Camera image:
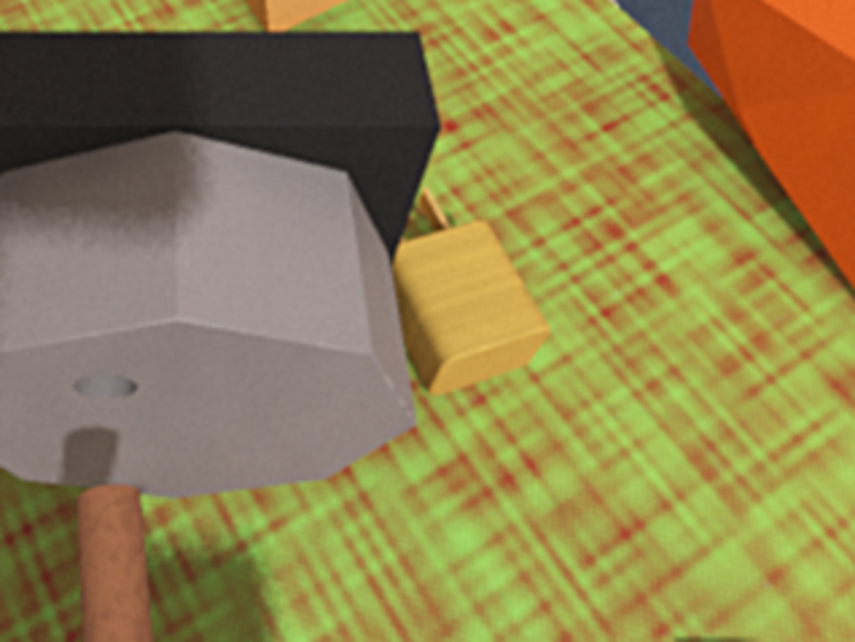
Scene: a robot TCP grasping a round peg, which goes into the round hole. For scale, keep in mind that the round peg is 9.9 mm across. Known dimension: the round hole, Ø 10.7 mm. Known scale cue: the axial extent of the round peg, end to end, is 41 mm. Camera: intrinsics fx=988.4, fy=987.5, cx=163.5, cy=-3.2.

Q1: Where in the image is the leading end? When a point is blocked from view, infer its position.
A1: [108, 496]
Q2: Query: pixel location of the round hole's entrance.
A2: [105, 387]
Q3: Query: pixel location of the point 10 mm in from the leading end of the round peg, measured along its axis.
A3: [113, 568]
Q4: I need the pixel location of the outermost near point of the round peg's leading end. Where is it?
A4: [109, 485]
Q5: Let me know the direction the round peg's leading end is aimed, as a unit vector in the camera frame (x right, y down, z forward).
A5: [-0.10, -0.71, 0.70]
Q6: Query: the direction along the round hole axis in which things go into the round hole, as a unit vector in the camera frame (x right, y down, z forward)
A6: [0.00, -0.74, 0.68]
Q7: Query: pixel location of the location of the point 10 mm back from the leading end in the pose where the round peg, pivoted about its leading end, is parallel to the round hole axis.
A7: [106, 569]
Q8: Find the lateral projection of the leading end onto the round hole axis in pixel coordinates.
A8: [100, 500]
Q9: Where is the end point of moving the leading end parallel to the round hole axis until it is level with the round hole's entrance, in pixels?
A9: [112, 382]
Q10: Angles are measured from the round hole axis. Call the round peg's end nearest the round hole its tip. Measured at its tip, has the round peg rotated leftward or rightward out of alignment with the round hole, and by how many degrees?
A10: Leftward, 6°
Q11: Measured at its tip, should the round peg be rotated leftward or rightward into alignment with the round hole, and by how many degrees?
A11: Rightward, 6°
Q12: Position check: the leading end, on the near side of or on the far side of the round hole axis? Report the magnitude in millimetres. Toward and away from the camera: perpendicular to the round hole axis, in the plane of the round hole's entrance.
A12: 2 mm to the near side
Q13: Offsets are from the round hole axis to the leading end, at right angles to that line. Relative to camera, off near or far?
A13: Near
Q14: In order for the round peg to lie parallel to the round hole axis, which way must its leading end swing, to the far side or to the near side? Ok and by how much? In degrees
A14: 2° to the near side
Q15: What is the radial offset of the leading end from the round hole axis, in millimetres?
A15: 2
